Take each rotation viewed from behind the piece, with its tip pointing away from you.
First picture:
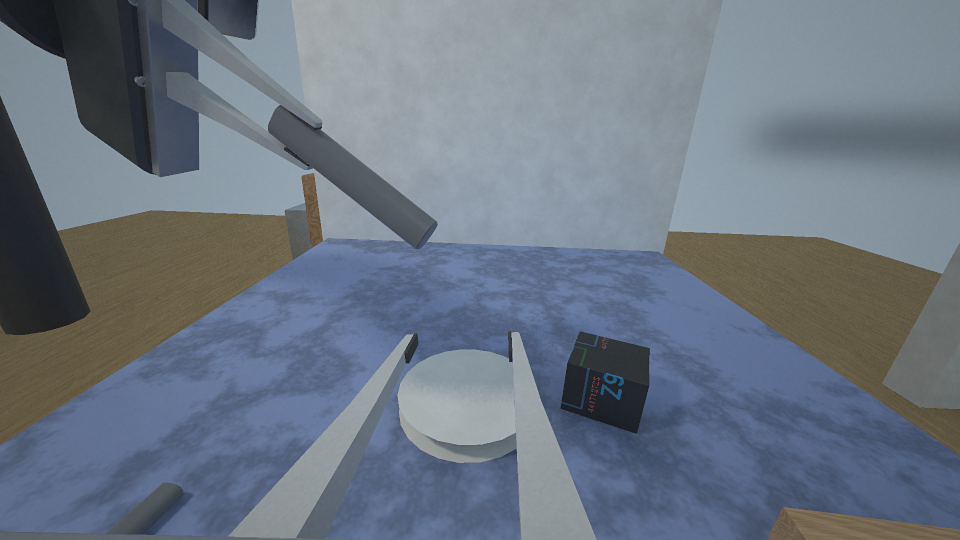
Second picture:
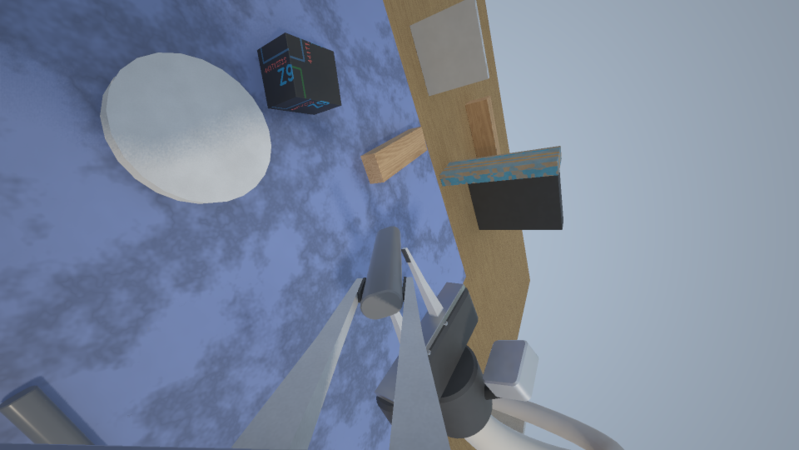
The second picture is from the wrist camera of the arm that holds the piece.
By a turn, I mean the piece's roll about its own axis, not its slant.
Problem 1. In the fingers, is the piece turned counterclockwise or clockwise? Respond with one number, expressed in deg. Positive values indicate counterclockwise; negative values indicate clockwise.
16
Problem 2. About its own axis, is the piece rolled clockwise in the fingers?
no
